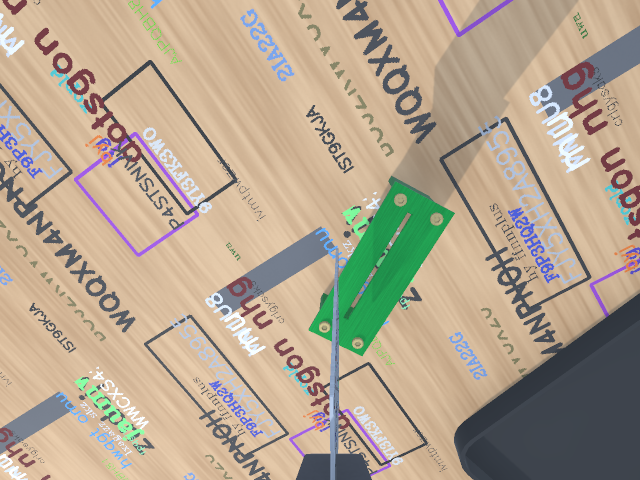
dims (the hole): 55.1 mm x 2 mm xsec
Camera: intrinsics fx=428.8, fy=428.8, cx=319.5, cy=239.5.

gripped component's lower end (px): x=337, y=311
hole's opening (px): x=376, y=268
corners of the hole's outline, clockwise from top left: x=407, y=213, x=411, y=215, x=348, y=318, x=344, y=316
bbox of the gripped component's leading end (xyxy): [335, 251, 339, 366]
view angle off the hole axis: 22°
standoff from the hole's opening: 19 mm
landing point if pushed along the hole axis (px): x=338, y=292
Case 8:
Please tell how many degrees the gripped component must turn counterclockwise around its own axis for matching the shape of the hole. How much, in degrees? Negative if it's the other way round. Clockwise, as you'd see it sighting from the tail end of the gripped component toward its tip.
-29
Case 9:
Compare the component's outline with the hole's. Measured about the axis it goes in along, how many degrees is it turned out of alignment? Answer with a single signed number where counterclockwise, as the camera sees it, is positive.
+29 degrees
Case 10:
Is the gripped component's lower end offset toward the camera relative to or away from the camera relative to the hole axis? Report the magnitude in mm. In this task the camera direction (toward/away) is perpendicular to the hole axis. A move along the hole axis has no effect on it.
10 mm away
